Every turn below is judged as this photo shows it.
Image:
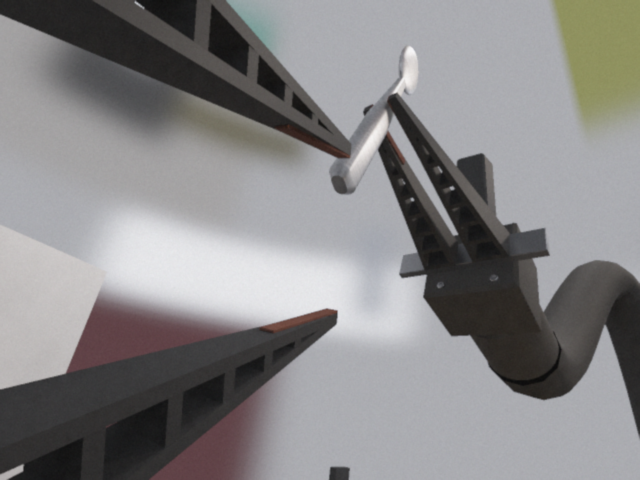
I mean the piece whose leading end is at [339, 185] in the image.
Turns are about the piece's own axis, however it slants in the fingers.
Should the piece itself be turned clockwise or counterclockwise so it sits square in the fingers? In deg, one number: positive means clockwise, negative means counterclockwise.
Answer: -12
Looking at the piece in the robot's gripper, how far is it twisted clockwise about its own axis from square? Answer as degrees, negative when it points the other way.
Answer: 12
